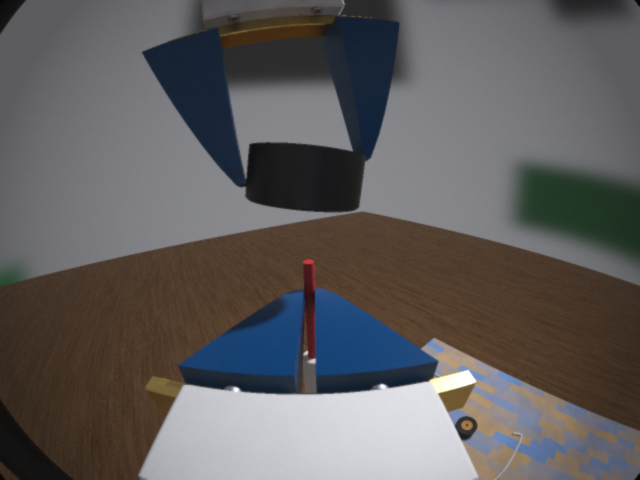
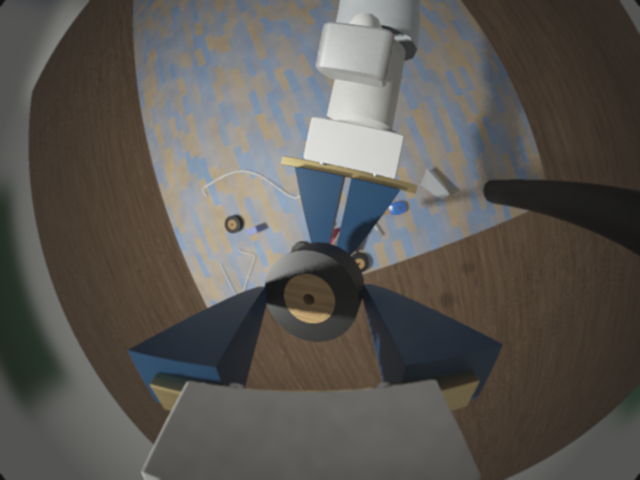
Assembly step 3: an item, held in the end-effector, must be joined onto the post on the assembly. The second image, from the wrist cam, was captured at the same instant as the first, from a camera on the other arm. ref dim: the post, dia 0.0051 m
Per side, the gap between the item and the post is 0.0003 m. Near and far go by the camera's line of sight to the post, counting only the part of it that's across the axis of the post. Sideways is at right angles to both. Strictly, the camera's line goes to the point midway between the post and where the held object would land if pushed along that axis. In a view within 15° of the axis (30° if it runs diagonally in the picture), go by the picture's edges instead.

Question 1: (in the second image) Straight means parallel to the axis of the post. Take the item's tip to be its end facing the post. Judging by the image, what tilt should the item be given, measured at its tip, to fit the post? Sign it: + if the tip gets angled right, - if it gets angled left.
-7°
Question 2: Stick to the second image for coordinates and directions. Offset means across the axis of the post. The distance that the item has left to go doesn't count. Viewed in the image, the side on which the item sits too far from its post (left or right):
Right
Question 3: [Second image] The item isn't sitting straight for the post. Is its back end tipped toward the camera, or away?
Away
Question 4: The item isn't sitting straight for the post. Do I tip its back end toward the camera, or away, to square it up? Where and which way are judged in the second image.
Toward
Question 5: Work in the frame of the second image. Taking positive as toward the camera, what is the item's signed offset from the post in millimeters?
+4 mm
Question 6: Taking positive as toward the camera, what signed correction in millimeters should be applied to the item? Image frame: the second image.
-4 mm
